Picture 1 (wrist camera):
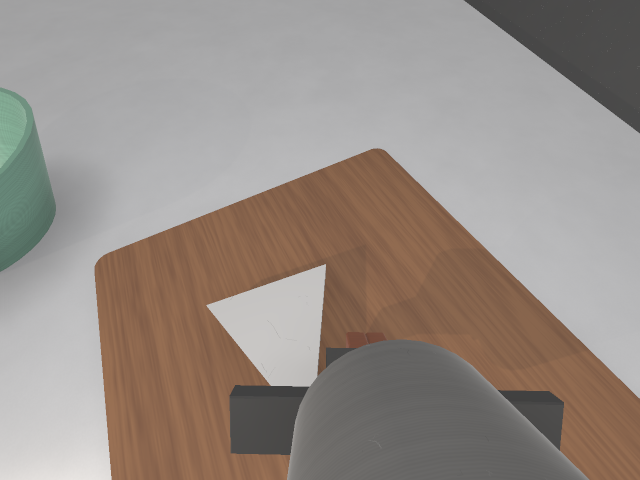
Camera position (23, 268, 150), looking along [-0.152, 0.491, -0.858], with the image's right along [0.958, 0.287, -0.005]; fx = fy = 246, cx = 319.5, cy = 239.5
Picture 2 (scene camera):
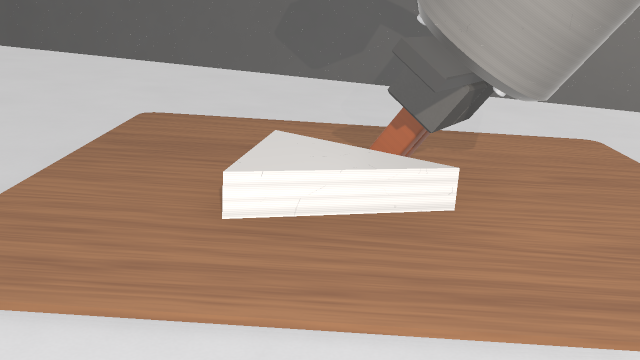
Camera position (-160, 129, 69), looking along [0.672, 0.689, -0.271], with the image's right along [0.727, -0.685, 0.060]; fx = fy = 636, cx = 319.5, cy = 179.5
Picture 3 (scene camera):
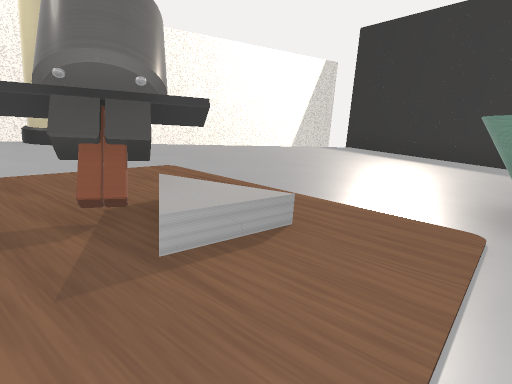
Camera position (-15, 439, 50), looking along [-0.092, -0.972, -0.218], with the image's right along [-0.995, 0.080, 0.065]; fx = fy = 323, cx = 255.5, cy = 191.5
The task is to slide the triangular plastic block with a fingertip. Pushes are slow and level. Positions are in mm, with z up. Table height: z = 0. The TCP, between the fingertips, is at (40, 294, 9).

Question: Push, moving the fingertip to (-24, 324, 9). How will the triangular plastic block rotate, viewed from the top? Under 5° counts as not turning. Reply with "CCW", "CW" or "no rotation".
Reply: CCW
